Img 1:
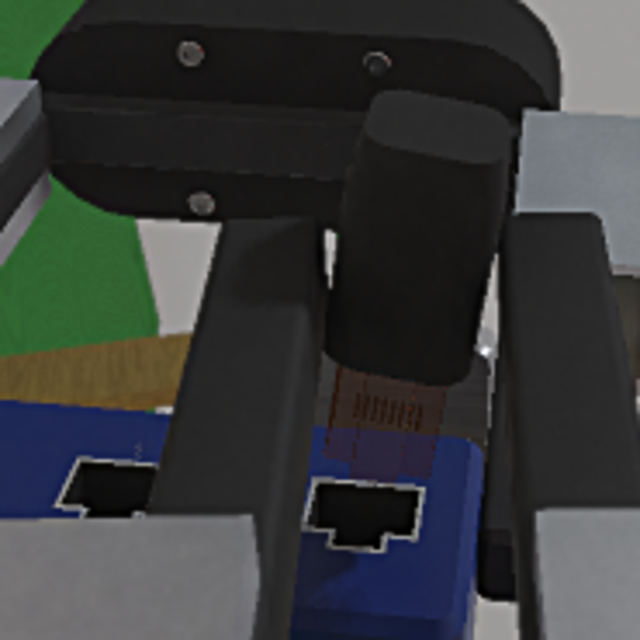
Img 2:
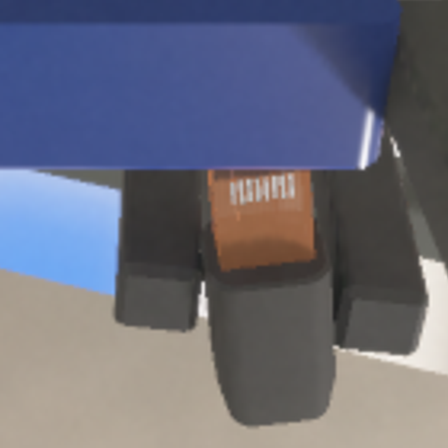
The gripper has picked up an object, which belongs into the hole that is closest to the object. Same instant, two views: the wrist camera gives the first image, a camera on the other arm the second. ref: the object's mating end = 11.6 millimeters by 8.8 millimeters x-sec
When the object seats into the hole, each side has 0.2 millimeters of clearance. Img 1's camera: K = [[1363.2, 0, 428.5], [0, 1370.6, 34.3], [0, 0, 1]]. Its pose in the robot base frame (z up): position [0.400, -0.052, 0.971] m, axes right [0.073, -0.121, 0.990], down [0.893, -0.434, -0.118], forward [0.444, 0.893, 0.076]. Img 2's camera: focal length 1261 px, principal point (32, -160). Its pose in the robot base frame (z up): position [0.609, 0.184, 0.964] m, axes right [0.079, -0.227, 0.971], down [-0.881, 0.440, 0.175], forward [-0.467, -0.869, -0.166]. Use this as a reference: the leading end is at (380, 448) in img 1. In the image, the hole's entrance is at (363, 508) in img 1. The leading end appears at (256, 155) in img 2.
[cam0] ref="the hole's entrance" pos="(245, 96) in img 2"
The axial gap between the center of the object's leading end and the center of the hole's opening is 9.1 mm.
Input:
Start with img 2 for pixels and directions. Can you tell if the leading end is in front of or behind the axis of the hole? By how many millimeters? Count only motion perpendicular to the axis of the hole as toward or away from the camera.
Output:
0.6 mm behind

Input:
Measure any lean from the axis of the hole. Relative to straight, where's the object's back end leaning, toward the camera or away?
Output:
It's leaning away from the camera.

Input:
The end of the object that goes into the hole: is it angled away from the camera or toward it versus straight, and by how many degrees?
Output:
Toward the camera, 2°

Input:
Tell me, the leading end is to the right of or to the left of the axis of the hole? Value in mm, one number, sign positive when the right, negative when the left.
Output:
1.9

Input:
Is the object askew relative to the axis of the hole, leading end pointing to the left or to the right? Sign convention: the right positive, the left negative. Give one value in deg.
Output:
-8

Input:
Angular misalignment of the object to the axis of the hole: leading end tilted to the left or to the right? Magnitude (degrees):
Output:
8° left
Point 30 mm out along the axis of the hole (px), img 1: (360, 288)
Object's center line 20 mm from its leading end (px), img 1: (406, 303)
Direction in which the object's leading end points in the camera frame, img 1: [-0.15, 0.88, 0.45]
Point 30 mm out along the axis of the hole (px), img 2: (227, 283)
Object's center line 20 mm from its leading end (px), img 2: (265, 275)
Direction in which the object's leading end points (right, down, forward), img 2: [-0.14, -0.88, -0.46]
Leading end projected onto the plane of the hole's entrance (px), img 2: (262, 95)
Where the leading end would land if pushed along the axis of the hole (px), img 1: (381, 510)
